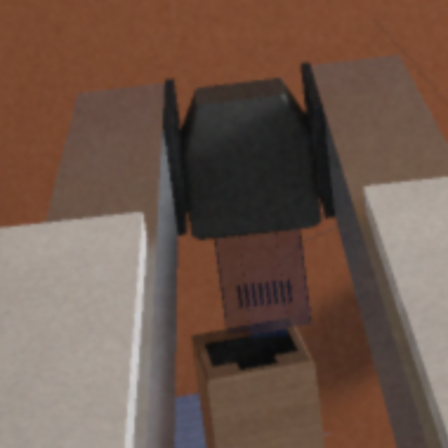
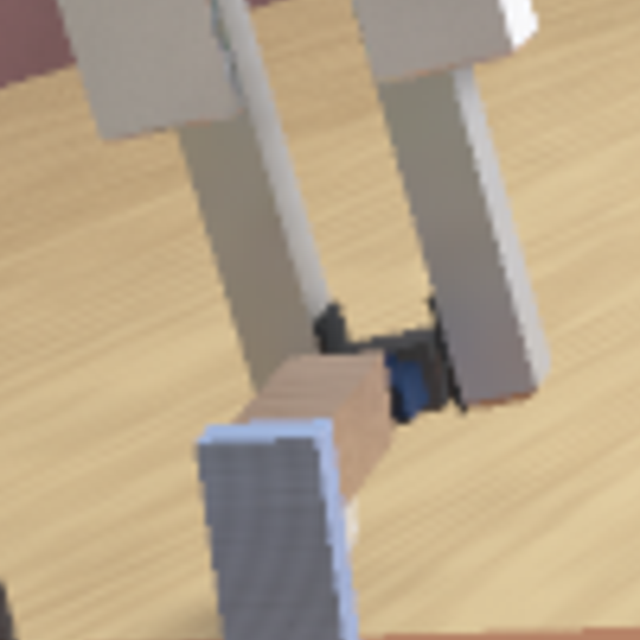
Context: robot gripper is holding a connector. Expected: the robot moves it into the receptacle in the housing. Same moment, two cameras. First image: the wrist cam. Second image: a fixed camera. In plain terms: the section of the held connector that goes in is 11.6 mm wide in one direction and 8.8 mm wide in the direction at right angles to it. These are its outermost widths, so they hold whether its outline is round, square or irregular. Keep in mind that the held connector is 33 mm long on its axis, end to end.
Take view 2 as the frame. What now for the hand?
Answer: Twist the connector 9 deg counterclockwise, as seen from its back end. Move the connector 3.4 mm left and 2.5 mm up in the image. Then guide it straight in.
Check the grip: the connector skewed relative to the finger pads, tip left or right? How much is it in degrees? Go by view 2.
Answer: 0 deg
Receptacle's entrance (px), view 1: [250, 347]
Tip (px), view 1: [267, 319]
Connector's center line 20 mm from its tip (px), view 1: [251, 184]
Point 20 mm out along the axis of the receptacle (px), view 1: [233, 211]
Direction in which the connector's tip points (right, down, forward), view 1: [0.13, 0.97, 0.22]
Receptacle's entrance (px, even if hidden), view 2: [342, 398]
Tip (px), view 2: [369, 410]
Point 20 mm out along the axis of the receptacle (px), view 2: [368, 365]
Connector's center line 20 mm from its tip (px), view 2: [394, 377]
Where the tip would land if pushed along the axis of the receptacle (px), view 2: [366, 414]
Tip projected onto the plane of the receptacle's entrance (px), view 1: [269, 334]
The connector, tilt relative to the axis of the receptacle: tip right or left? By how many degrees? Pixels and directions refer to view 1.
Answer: 0 deg
